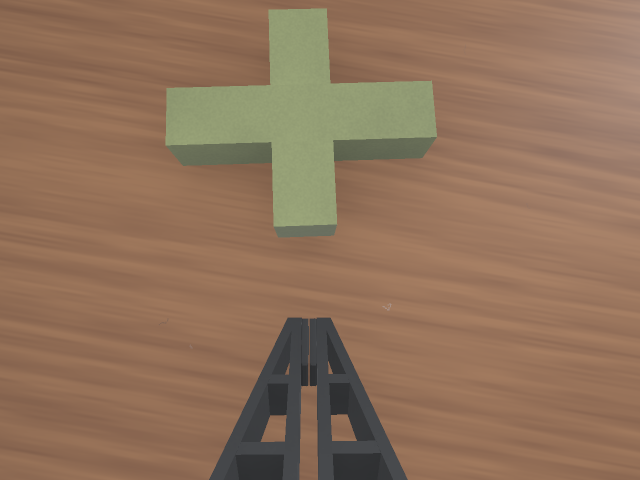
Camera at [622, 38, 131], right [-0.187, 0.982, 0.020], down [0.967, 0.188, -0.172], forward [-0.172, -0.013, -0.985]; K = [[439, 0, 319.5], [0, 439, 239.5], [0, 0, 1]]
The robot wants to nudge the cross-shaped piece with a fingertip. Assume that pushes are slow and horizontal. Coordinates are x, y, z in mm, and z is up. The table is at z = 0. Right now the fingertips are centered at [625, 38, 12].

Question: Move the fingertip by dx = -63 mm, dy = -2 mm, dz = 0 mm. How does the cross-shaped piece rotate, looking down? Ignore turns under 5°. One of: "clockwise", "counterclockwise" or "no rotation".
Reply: counterclockwise

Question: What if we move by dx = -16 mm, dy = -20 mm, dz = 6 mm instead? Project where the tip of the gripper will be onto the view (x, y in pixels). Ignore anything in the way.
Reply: [243, 251]

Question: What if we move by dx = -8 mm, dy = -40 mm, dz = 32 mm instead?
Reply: [114, 255]

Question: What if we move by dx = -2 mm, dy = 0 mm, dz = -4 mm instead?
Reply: [310, 321]
